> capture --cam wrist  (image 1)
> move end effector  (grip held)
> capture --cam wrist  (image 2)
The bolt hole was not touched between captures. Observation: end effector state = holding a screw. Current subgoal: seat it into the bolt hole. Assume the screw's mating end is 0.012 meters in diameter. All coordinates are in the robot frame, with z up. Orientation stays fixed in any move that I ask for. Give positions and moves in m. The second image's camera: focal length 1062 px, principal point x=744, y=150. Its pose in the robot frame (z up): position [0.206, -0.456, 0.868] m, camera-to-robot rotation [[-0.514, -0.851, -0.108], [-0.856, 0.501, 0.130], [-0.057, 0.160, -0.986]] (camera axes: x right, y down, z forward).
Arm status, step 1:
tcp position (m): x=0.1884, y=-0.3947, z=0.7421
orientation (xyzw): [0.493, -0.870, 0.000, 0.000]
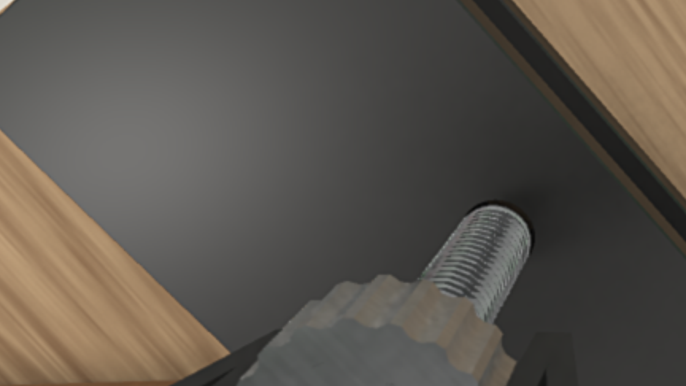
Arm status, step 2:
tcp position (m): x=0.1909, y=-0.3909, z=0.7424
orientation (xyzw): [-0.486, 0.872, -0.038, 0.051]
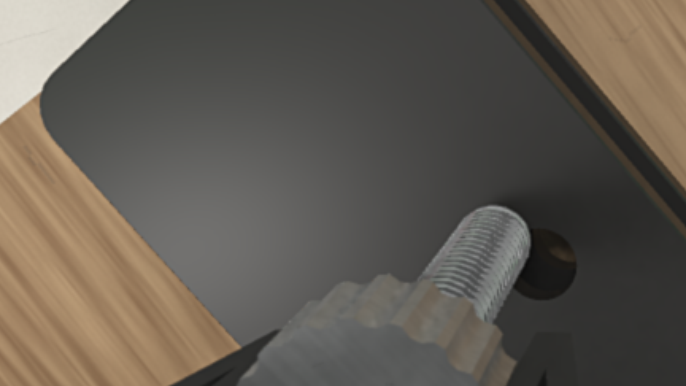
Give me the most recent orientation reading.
[-0.486, 0.872, -0.038, 0.051]

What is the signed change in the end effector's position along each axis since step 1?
x=0.0025, y=0.0038, z=0.0003

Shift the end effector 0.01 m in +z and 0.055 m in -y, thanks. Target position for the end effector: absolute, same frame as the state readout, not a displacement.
x=0.1909, y=-0.4459, z=0.7524
